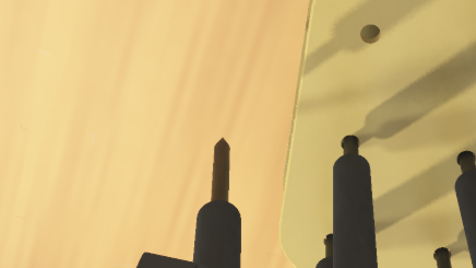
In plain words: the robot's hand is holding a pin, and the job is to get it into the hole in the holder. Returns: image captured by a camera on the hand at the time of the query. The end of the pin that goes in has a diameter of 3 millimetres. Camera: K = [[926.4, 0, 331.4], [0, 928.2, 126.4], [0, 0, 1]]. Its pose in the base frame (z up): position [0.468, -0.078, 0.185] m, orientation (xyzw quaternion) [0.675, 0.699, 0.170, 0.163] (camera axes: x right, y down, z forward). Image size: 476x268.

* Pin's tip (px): x=222, y=138
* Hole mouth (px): x=370, y=34
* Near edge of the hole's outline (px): x=371, y=24
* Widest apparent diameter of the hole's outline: 20 px
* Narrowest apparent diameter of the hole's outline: 19 px
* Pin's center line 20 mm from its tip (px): x=220, y=187

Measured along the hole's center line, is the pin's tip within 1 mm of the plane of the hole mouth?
No
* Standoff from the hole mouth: 6 mm
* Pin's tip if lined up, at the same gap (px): x=371, y=46
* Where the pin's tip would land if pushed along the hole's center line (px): x=225, y=123

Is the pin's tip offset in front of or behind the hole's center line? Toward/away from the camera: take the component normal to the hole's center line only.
Behind

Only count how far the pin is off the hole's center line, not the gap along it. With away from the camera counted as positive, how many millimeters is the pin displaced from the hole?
21 mm

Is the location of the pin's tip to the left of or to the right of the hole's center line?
Left

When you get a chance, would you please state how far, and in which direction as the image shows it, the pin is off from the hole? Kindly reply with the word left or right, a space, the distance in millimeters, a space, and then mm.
left 26 mm

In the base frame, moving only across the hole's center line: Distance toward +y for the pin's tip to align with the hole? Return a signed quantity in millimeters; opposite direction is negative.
27

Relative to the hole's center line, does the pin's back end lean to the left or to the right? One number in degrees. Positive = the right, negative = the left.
5

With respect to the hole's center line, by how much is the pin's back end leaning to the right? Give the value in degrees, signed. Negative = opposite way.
5

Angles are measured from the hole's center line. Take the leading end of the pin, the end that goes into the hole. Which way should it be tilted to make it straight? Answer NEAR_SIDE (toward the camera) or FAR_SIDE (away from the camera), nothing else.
NEAR_SIDE

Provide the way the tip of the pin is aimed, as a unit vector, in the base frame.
[0.05, -0.09, -1.00]

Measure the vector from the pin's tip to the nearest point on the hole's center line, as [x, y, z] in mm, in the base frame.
[-19.8, 27.5, 0.0]

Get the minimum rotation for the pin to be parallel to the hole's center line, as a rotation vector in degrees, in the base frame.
[5, 3, 0]
